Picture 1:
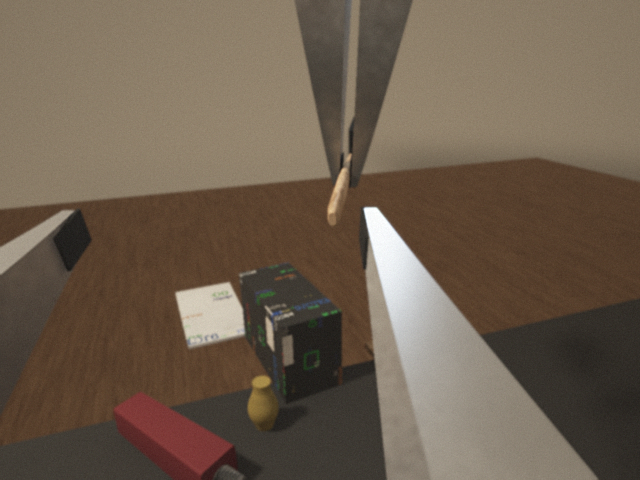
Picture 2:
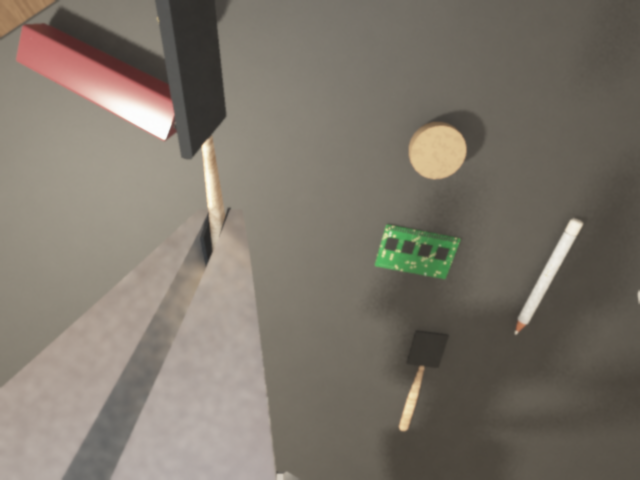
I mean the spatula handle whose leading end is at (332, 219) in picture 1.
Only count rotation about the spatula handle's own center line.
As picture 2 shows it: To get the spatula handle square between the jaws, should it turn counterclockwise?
Yes
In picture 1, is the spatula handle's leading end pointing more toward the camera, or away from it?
Toward
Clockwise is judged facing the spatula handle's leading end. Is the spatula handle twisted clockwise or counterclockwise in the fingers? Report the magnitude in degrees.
Counterclockwise, 4 degrees
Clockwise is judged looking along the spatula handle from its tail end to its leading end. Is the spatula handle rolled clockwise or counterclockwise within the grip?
Clockwise
